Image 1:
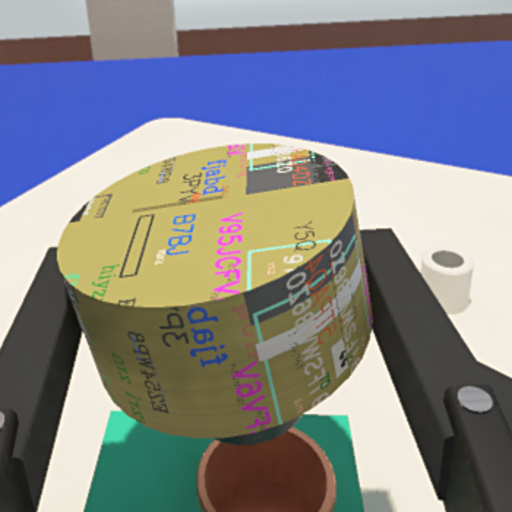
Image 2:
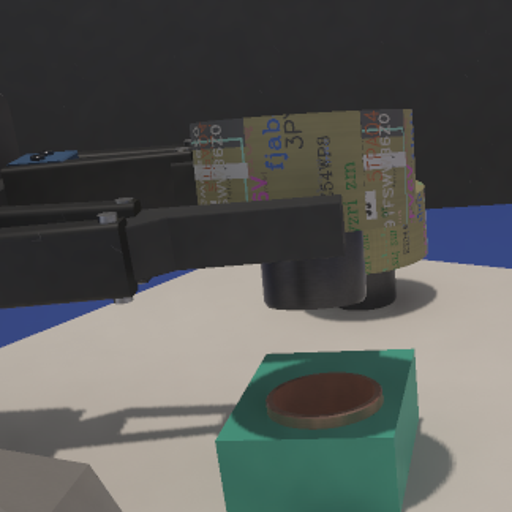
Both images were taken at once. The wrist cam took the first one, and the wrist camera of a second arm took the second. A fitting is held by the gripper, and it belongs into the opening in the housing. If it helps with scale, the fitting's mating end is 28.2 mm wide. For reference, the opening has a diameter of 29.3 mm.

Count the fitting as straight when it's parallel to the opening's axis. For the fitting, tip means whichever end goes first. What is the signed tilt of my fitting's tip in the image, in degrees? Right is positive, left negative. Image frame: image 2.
-2°
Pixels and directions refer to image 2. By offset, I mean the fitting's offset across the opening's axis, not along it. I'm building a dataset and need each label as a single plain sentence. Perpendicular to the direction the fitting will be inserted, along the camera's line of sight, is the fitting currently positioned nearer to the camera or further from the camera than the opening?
It is positioned further from the camera.
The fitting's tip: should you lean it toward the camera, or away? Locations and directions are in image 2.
away
